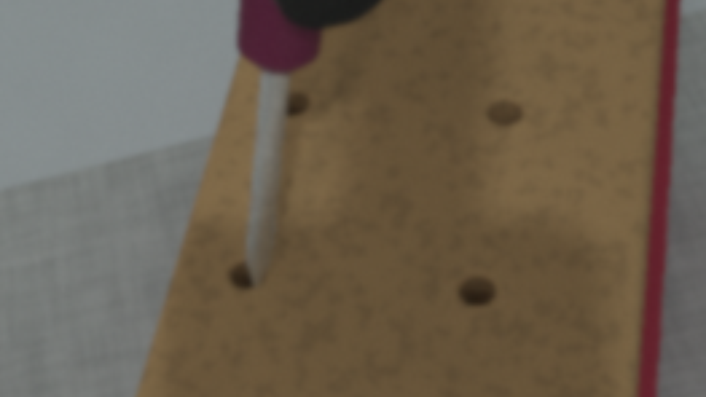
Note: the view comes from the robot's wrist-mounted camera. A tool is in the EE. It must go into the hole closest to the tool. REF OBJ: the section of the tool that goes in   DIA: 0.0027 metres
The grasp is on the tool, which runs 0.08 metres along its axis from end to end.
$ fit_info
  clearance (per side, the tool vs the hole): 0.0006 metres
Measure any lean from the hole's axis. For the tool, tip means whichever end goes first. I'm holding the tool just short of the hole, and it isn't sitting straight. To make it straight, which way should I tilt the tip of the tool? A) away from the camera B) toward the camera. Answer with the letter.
A
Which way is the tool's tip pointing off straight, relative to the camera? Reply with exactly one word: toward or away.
toward
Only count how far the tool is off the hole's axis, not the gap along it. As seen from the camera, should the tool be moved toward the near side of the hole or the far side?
far
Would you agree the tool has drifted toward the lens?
Yes
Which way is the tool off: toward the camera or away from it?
Toward the camera, 3.9 mm.
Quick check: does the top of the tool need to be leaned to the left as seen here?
Yes.
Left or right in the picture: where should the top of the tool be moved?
Left
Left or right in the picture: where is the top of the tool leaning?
Right
